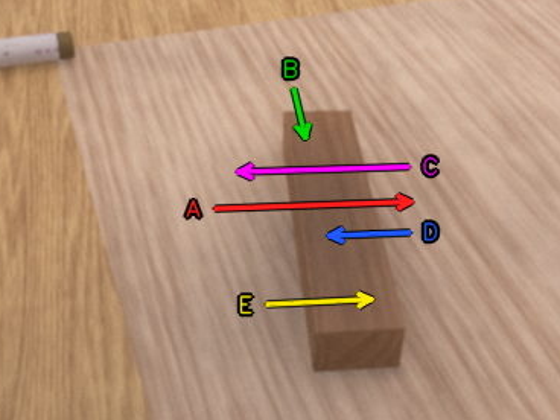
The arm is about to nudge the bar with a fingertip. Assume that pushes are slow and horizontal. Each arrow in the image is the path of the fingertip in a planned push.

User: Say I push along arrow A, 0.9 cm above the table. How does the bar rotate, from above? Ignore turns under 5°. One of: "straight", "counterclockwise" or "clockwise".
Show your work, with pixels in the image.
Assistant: The push goes from [215, 208] to [410, 201].
In the image, it goes mostly right.
The center of mass is at [334, 223]. Projected to the push's height, it's at [334, 228].
The push's line passes above the center of mass.
Pushing right, above the center of mass, turns it clockwise.
Answer: clockwise
